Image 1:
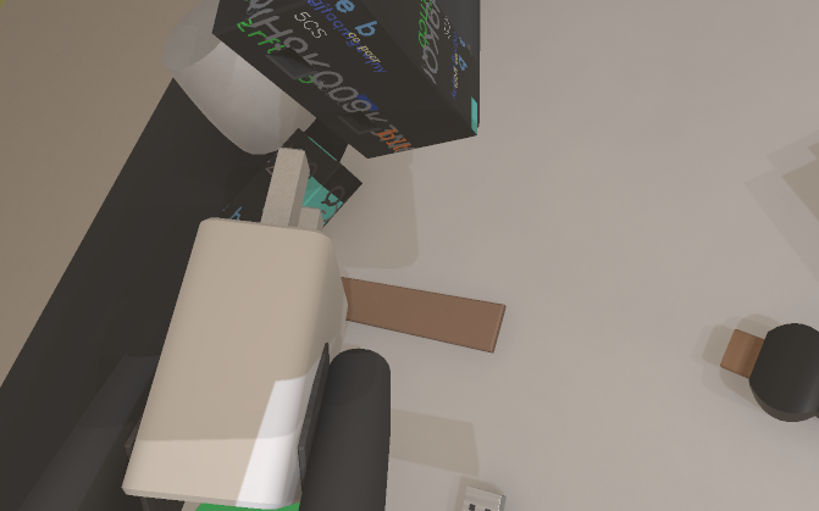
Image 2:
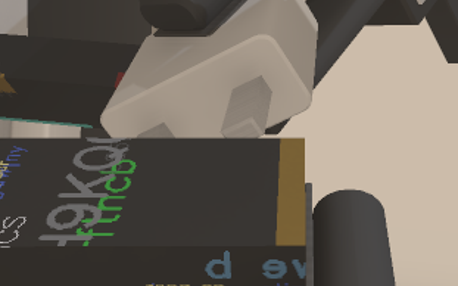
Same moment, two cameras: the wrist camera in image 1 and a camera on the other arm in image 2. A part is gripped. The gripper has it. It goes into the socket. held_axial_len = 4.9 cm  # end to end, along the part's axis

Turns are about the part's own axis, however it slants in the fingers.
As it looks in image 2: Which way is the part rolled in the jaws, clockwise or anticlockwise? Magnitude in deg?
anticlockwise, 2 degrees
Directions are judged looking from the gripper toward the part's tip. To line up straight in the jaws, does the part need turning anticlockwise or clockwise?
anticlockwise
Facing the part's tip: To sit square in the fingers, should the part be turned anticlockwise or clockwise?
clockwise
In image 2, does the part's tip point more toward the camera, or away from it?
toward
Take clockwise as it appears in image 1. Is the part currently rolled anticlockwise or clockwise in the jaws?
clockwise
